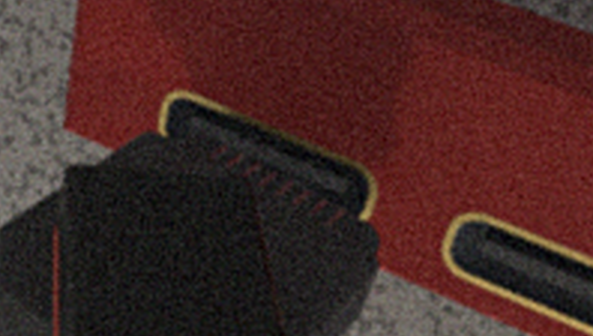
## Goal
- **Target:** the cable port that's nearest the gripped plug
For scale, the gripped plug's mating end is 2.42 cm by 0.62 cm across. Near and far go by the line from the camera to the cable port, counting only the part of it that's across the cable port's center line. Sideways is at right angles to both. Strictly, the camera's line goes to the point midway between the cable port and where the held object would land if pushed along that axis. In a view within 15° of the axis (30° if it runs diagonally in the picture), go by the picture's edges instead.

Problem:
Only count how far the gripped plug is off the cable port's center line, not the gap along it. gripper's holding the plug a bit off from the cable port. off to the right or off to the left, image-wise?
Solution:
to the right
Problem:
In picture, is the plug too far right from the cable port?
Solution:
Yes
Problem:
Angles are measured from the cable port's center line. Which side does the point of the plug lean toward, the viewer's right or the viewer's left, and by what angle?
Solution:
The viewer's right, 5.4°
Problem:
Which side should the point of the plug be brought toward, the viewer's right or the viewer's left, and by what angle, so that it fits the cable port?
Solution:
The viewer's left, 5.4°
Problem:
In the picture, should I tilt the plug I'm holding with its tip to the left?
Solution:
Yes
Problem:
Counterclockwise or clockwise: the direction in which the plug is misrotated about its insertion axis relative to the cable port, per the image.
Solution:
clockwise
